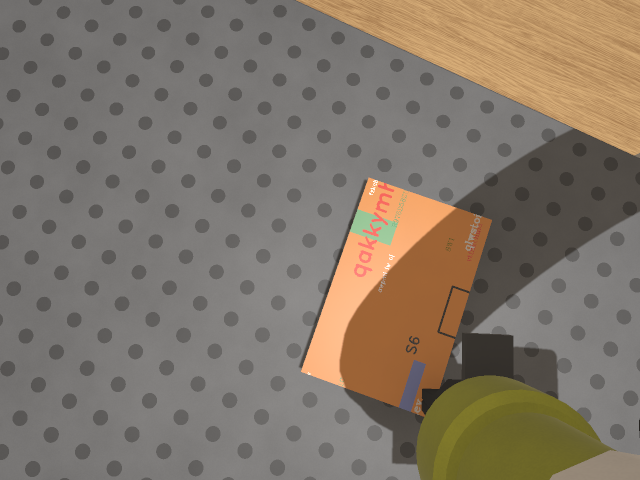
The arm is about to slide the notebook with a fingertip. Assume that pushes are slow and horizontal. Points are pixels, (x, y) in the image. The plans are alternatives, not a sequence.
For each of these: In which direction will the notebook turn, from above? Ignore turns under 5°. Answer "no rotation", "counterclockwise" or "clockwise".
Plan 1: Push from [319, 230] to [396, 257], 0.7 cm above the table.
clockwise
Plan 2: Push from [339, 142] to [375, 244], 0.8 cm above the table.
clockwise
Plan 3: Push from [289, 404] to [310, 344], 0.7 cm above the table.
clockwise
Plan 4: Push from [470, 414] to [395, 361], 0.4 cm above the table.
clockwise
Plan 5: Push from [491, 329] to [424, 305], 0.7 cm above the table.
no rotation
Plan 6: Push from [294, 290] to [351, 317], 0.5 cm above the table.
counterclockwise
